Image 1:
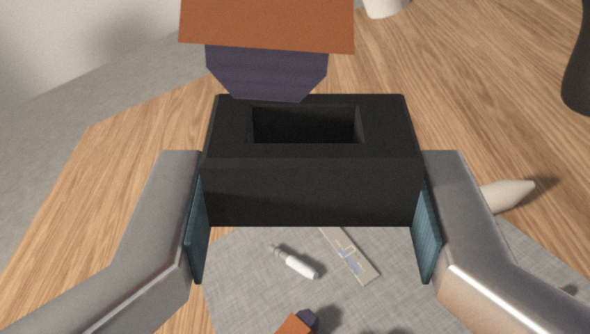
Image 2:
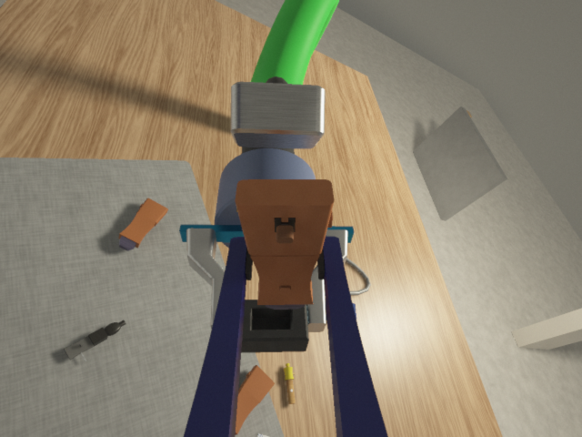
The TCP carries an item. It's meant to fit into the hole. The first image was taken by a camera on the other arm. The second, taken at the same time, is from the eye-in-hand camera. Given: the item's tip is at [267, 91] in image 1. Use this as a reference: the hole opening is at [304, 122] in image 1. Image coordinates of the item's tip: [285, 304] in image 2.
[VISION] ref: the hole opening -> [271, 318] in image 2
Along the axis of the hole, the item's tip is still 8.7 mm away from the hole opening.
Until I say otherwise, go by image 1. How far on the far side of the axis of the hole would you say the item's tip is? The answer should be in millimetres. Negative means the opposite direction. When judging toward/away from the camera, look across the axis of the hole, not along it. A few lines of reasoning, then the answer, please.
Image 1: tip at [267, 91], hole at [304, 122]
Image 2: tip at [285, 304], hole at [271, 318]
Let g be the gap along the axis, d the offset away from image 1's camera, and s the offset to the right in image 1
s ≈ -6.2 mm
In image 1 it looks 4.9 mm out along the axis: 0.8 g + 0.6 d + 0.03 s = 4.9
In image 2 it looks 6.9 mm out along the axis: 0.41 g - 0.91 d - 0.09 s = 6.9
Solving: g = 8.7 mm, d = -3.1 mm
=> -3.1
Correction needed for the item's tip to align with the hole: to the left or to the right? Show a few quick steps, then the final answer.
Tip at [267, 91], hole at [304, 122]
Gap along the axis ≈ 8.7 mm
Pushed straight in, it lands at [269, 133]
Its miss has a component of 34.5 px to the left
Scale that way ≈ 5.6 px/mm
Offset = 34.5 / 5.6 = 6.2 mm
=> right
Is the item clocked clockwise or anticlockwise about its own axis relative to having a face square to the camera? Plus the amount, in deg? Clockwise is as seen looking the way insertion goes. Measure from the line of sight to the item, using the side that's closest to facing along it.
4° clockwise
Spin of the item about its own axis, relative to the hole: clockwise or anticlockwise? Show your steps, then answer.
Across its tip, its midline runs from [235, 89] to [299, 93]
Matched to the hole, that would run from [235, 90] to [299, 93]
So it's rolled about 2° clockwise
=> clockwise
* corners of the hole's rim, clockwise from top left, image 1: [251, 105], [356, 105], [362, 141], [246, 141]
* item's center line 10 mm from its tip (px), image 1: [269, 35]
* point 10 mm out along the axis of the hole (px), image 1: [304, 74]
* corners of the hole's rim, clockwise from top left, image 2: [251, 308], [291, 307], [292, 329], [251, 329]
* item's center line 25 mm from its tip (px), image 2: [285, 276]
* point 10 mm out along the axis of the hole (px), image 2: [272, 309]
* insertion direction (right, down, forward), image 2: [-0.07, 0.65, 0.75]
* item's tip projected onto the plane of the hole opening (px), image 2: [284, 312]
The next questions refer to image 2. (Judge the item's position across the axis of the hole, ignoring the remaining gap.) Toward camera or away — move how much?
3.9 mm toward the camera.
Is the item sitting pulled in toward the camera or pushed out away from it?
Pushed out away from the camera, 3.9 mm.
